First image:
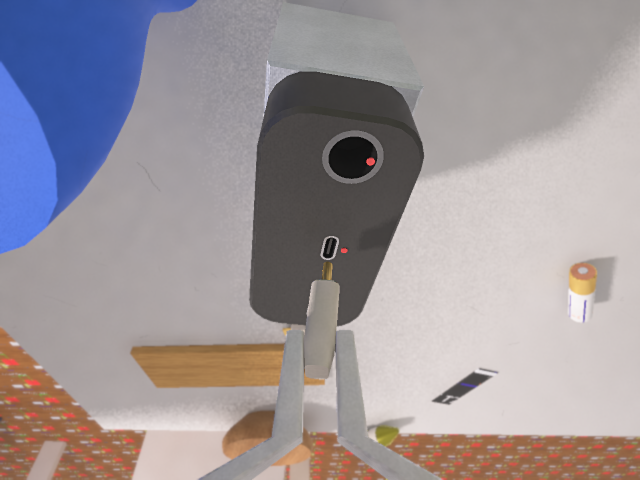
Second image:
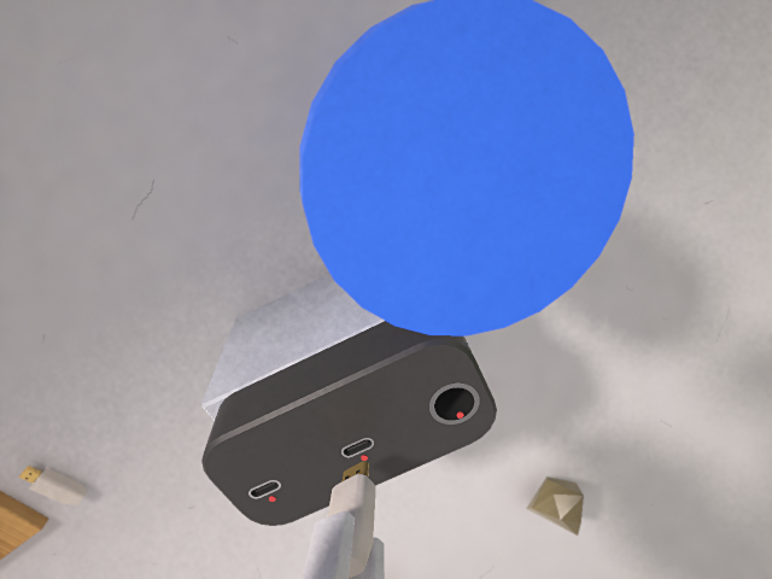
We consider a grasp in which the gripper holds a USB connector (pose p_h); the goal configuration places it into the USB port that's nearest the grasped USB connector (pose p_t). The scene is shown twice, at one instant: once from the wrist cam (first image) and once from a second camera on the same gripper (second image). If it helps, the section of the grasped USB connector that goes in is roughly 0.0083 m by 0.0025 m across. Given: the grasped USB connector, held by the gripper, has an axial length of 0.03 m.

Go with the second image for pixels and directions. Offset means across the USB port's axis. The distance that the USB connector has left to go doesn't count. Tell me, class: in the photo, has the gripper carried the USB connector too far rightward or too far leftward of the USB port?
It has carried it too far leftward.

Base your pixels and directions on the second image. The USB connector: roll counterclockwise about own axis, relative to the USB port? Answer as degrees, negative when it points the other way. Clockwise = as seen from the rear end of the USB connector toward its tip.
9.2

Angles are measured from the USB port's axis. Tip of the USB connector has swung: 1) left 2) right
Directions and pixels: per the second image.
2

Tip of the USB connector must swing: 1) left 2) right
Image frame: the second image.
1

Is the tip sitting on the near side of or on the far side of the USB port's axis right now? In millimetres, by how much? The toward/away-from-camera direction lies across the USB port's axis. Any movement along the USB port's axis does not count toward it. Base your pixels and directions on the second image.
0.2 mm to the near side

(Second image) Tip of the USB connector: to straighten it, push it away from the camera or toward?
Toward

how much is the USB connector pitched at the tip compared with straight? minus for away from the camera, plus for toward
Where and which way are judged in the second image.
-2.1°
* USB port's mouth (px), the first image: [329, 248]
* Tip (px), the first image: [327, 269]
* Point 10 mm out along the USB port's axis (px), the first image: [330, 273]
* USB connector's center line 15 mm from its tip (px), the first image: [322, 316]
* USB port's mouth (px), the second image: [357, 447]
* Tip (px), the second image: [356, 468]
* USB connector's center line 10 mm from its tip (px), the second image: [352, 497]
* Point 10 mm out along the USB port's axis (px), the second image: [359, 474]
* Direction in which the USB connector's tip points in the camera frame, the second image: [0.02, -0.39, 0.92]
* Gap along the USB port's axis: 8.1 mm
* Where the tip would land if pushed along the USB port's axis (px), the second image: [354, 447]
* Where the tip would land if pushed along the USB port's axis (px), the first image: [327, 249]
